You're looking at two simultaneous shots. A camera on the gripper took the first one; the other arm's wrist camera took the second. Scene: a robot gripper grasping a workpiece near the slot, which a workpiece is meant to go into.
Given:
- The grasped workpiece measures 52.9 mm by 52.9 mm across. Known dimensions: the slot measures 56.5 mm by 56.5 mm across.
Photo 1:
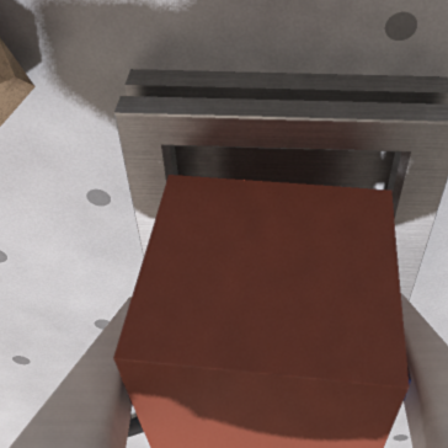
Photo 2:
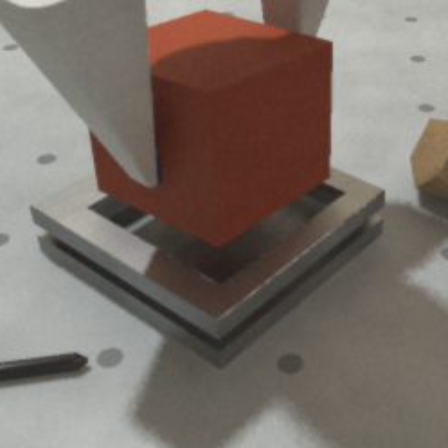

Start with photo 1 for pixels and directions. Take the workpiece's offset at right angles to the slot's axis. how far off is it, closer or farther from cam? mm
farther, 1.7 mm
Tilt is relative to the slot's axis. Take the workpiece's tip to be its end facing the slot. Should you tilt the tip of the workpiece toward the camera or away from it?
away
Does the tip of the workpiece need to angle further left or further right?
Further left
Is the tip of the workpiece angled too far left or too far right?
Too far right
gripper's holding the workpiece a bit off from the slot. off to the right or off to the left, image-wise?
to the left
